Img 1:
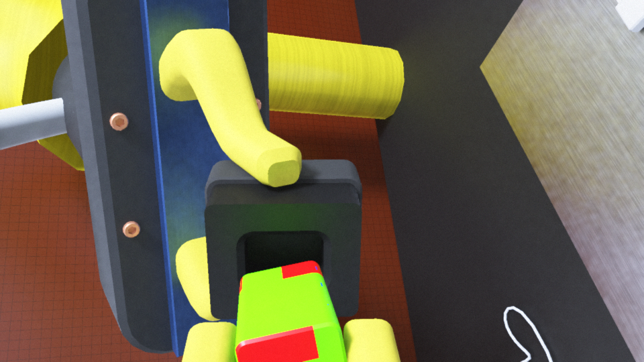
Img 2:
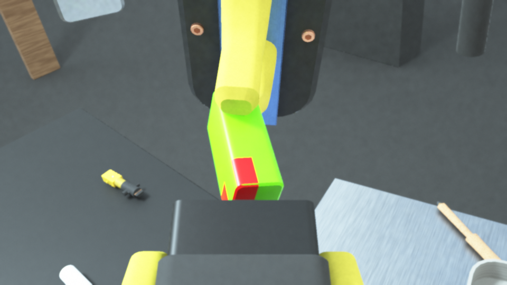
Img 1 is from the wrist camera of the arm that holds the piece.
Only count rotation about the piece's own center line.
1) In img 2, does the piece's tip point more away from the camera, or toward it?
Toward
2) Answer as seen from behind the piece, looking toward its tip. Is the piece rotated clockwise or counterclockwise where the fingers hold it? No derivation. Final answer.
Counterclockwise
